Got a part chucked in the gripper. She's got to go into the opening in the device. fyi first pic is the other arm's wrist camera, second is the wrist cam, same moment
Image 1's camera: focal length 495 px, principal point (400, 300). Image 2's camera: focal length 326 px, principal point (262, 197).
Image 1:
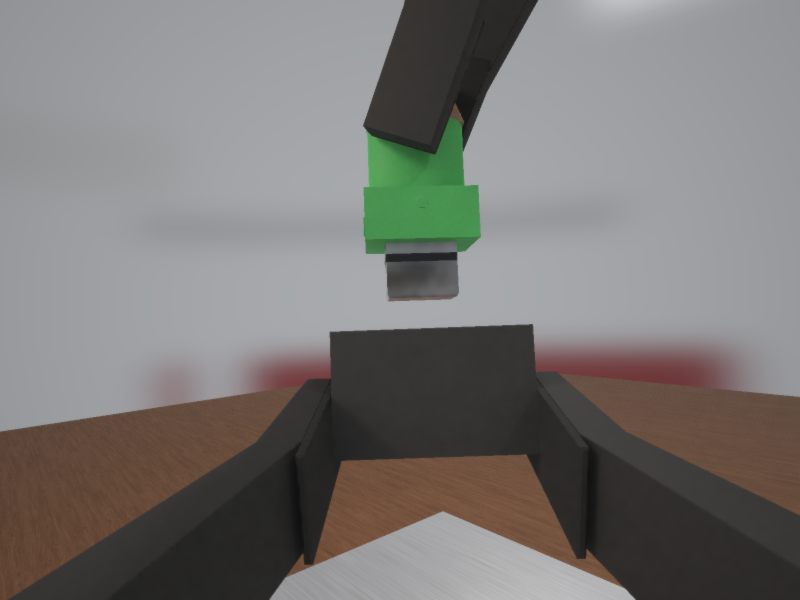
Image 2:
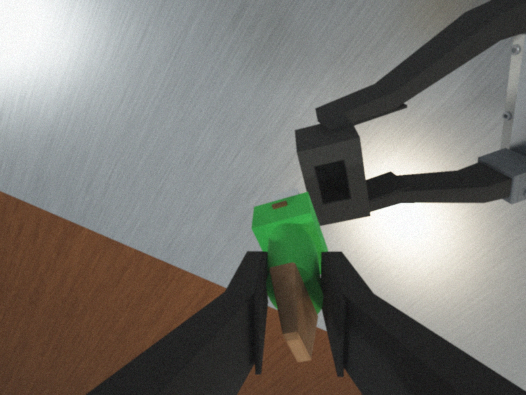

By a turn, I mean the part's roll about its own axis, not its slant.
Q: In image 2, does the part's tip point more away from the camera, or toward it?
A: away

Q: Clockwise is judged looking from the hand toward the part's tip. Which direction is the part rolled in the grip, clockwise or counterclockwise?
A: counterclockwise

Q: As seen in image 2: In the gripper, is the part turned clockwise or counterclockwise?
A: counterclockwise
